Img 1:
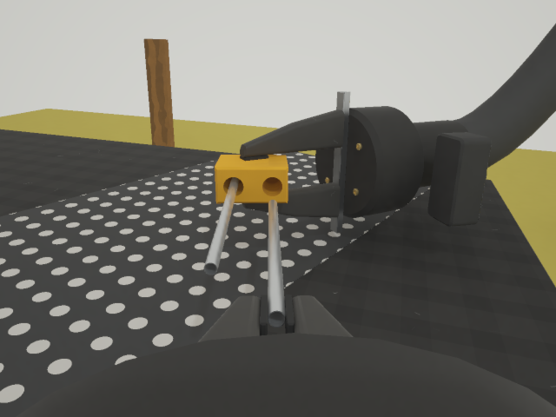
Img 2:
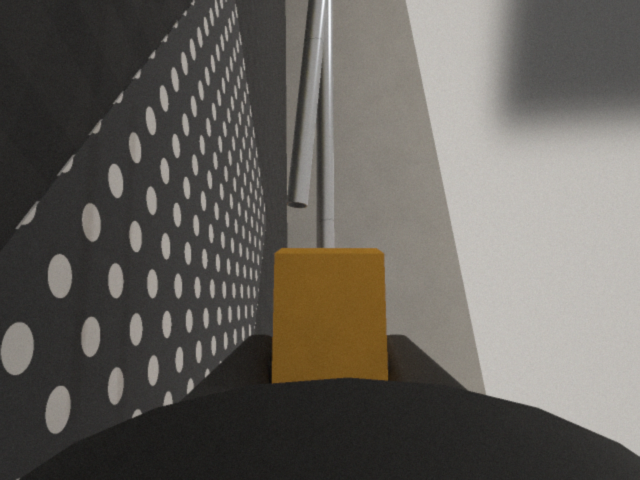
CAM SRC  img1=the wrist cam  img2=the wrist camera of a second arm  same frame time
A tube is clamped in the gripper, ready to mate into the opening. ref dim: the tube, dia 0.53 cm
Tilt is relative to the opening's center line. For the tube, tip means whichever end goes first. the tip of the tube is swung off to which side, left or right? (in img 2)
left

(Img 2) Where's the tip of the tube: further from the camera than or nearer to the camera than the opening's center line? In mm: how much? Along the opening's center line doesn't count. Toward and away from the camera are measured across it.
0 mm
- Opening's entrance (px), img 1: (272,186)
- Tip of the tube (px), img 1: (272,203)
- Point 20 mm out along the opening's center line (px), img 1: (272,196)
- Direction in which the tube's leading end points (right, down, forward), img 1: [-0.02, -0.24, 0.97]
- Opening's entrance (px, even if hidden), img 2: (326,255)
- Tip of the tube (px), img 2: (296,205)
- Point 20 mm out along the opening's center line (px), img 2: (326,176)
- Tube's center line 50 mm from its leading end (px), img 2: (315,26)
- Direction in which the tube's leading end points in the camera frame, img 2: [-0.09, 0.97, -0.22]
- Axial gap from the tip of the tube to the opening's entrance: 12 mm
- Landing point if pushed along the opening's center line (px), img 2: (296,255)
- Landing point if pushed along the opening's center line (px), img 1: (272,197)
